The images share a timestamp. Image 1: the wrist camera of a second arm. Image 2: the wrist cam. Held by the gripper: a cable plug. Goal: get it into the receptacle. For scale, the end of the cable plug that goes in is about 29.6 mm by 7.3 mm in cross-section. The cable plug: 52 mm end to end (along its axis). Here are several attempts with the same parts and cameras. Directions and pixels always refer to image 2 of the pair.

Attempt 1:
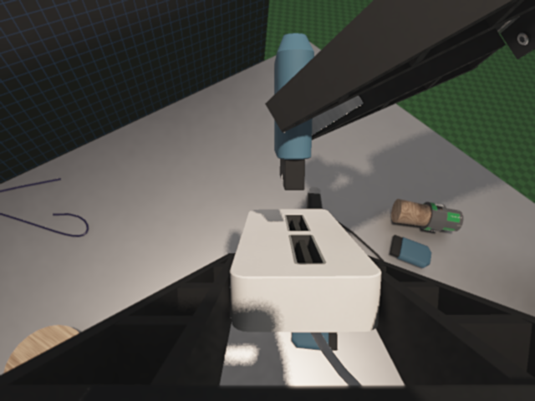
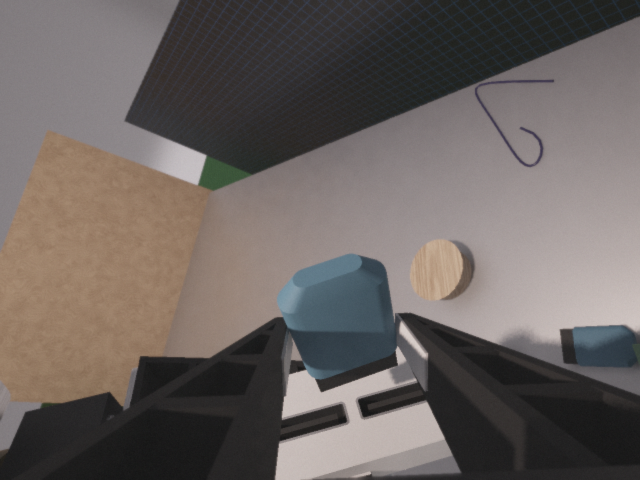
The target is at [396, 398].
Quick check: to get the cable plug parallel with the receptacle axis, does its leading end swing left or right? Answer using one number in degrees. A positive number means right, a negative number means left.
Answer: -5

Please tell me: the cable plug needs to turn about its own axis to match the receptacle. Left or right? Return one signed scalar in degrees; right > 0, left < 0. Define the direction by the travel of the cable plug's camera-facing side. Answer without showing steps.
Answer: -2

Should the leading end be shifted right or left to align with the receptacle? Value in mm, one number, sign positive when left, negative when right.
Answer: -14.3

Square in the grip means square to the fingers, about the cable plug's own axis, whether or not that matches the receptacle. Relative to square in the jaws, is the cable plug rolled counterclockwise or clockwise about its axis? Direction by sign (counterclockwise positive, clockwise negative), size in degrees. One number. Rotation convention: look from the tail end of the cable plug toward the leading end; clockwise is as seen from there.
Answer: 12

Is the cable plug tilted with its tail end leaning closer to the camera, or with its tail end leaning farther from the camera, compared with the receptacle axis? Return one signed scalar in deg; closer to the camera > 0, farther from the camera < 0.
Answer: 1

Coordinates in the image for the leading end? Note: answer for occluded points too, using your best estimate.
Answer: [356, 370]

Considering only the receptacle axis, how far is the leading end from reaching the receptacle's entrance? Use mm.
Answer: 19.9 mm

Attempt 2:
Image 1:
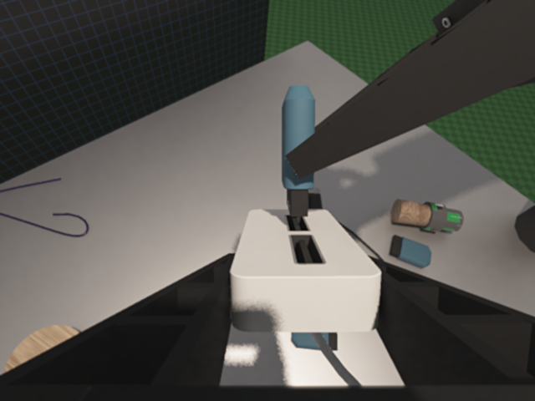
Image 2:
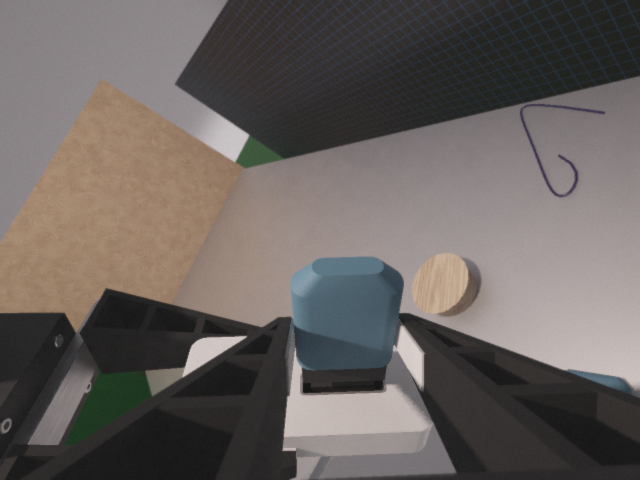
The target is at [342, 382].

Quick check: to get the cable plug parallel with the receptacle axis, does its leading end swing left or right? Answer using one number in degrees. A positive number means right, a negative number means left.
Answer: 0

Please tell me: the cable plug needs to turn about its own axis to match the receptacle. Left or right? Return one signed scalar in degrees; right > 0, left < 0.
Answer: 0

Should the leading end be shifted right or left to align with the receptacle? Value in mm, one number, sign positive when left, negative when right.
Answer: 0.0

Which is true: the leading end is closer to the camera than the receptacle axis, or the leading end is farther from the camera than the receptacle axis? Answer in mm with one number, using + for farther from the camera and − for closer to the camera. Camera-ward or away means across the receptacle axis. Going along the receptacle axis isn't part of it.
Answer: 0.0

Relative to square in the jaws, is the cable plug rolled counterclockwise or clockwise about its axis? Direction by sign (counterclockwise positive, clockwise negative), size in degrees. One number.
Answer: 0

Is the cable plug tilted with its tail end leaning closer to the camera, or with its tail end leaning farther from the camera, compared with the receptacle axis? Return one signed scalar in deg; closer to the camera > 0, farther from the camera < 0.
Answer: 0

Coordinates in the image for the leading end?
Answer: [343, 373]

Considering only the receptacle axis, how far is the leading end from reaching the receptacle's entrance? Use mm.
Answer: 5.9 mm

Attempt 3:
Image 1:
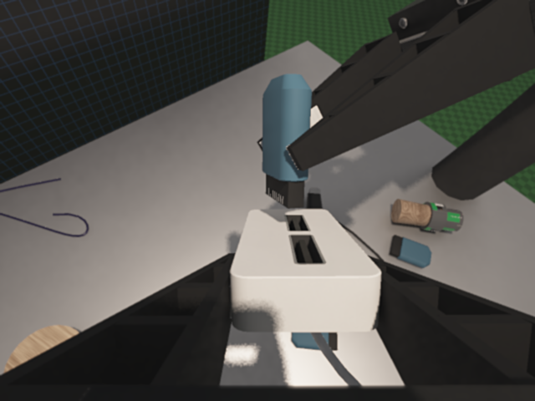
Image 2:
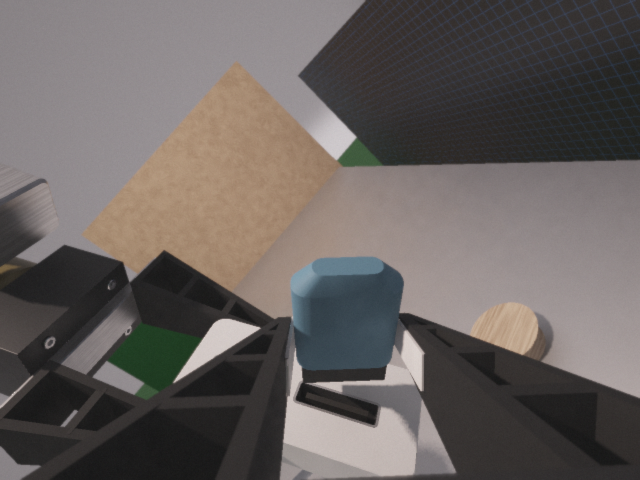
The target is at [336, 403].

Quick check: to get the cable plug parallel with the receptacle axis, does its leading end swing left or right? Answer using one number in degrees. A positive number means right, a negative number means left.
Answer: -4

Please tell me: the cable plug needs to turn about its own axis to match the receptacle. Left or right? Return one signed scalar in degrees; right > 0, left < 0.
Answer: -19

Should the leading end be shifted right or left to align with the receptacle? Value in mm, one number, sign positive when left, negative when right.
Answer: 0.6

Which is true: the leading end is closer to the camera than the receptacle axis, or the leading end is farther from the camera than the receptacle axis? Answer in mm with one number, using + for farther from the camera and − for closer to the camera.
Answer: 6.0

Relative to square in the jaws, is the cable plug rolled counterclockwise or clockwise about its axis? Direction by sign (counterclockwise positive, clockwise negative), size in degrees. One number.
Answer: 0

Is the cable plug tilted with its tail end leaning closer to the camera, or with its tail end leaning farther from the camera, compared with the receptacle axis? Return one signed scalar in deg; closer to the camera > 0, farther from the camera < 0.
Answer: 1

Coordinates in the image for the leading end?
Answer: [343, 373]

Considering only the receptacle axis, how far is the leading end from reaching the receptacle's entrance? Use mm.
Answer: 10.2 mm

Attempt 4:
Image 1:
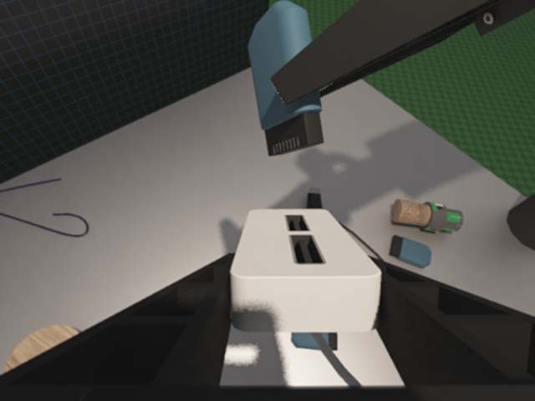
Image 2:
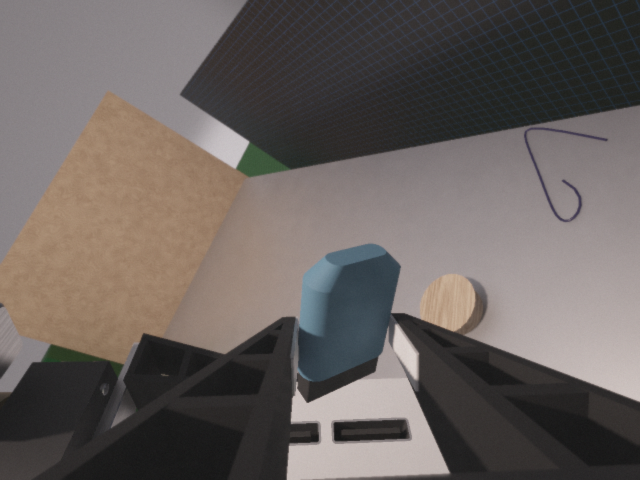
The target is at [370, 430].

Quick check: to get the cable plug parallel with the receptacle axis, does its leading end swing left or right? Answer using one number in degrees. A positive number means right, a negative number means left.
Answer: 4

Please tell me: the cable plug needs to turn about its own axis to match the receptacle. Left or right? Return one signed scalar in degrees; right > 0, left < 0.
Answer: -30

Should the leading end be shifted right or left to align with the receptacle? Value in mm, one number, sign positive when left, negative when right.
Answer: -14.0

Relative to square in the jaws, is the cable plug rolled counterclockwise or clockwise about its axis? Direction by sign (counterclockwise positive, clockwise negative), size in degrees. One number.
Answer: 30

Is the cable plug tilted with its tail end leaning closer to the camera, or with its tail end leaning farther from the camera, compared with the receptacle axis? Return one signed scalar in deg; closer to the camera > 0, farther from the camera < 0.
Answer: -10

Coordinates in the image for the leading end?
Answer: [337, 379]

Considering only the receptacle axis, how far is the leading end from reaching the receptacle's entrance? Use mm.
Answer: 32.6 mm
